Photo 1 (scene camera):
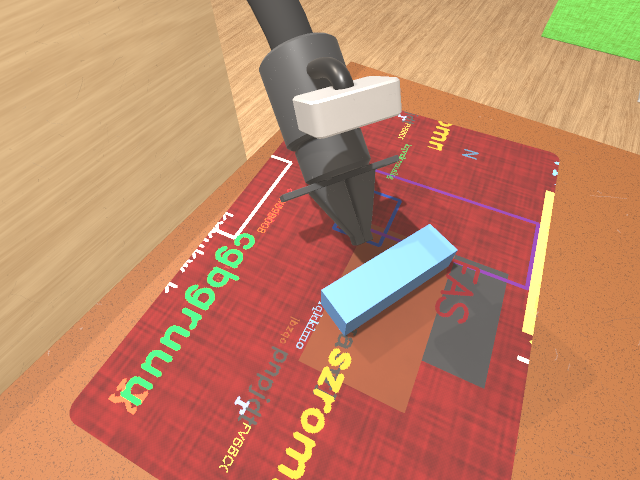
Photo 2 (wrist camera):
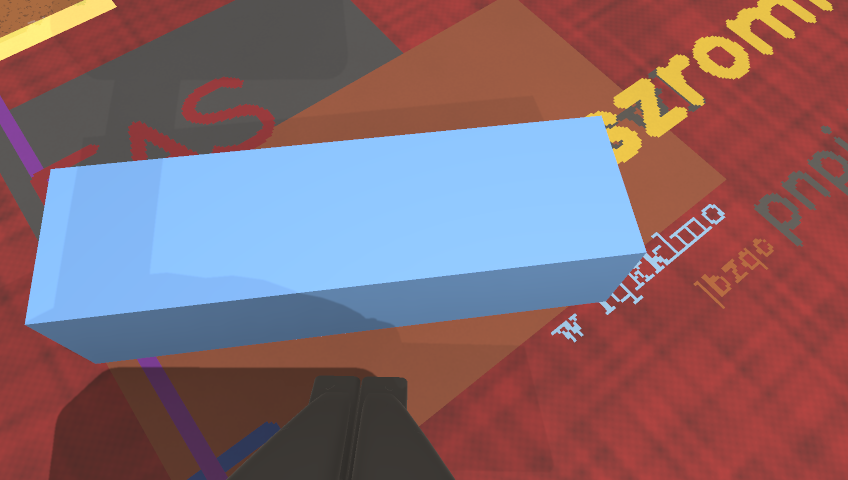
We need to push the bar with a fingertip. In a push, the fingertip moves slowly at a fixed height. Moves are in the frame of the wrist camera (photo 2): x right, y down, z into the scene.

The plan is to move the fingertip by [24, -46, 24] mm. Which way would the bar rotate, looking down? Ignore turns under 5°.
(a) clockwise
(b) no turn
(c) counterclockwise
c

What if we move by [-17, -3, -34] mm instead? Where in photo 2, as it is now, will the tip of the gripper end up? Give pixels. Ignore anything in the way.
[213, 449]

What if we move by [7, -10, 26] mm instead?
[403, 332]
